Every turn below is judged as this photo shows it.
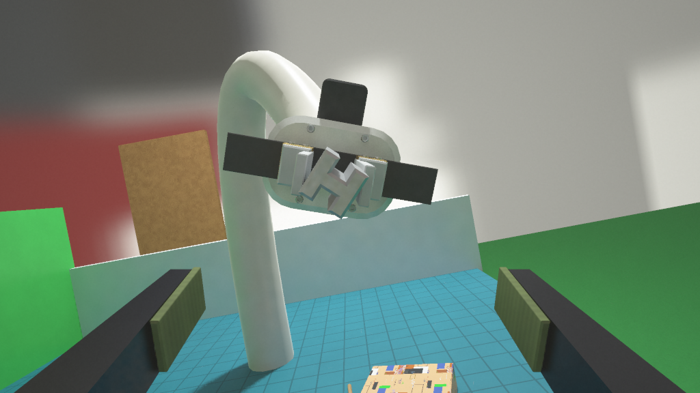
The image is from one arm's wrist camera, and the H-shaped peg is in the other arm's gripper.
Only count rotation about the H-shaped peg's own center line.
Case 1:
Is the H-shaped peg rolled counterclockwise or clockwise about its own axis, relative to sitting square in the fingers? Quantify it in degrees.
Clockwise, 23°
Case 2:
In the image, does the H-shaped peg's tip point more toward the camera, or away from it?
Toward
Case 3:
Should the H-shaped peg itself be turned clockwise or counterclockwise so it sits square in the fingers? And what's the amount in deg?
Counterclockwise, 23°
